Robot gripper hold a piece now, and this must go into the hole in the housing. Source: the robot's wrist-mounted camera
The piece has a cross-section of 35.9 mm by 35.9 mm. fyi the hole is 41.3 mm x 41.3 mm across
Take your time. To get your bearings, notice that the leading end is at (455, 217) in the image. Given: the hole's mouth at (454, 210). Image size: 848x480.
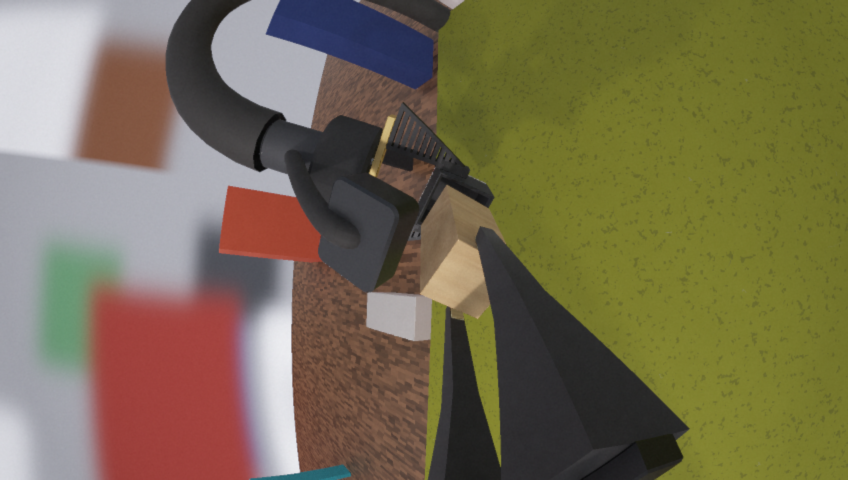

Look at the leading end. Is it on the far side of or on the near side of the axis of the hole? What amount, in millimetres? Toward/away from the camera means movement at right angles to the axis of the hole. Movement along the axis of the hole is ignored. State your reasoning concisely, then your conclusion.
Leading end at (455, 217), hole at (454, 210)
Gap along the axis ≈ 21.5 mm
Pushed straight in, it lands at (452, 205)
Its miss has a component of 5.0 px to the near side
Scale that way ≈ 1.17 px/mm
Offset = 5.0 / 1.17 = 4.3 mm
Final answer: Near side, 4.3 mm
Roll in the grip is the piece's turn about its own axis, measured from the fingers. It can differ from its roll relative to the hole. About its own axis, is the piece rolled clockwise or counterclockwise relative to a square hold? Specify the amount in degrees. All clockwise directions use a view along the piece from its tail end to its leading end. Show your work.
Across its leading end, its midline runs from (433, 205) to (475, 228)
Square in the fingers, that would run from (431, 210) to (478, 223)
So it's rolled about 14° clockwise
Final answer: Clockwise, 14°
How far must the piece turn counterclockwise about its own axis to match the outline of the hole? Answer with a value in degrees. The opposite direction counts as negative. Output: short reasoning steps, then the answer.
Across its leading end, its midline runs from (433, 205) to (475, 228)
Matched to the hole, that would run from (432, 207) to (476, 226)
So it's rolled about 5° clockwise
Final answer: 5
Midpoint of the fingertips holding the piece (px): (467, 270)
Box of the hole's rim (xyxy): [419, 177, 489, 241]
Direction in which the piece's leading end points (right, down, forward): [0.00, -0.47, 0.88]
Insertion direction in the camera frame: [0.00, -0.47, 0.88]
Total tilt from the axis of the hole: 0°
